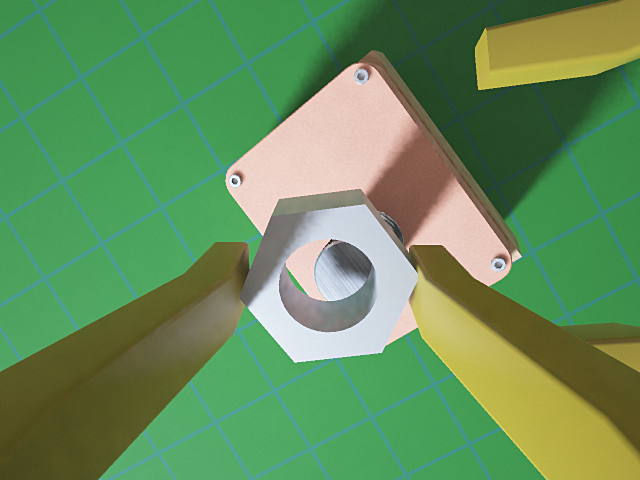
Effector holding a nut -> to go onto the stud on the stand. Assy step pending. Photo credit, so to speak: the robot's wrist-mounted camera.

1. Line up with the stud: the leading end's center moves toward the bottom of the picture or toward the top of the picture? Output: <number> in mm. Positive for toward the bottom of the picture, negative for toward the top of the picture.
+7.9
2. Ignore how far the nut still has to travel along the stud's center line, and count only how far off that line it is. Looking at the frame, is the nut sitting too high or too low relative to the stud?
Too high
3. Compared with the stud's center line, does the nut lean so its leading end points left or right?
left
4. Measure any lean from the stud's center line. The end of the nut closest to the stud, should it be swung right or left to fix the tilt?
It should be swung right.
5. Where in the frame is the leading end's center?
[328, 260]
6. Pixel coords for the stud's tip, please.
[350, 276]
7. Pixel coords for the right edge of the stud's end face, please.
[386, 280]
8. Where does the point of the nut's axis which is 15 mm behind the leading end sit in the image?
[328, 279]
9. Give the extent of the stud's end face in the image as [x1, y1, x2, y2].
[315, 241, 386, 310]
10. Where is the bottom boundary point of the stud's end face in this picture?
[349, 310]
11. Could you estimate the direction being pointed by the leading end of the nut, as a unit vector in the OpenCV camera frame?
[0.02, -0.27, 0.96]
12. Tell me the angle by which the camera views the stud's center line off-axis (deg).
24°
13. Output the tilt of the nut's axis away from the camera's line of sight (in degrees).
18°
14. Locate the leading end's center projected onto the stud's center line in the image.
[343, 288]
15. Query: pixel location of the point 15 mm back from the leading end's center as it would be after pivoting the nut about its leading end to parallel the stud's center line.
[314, 279]
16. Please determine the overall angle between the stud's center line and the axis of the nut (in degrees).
14°
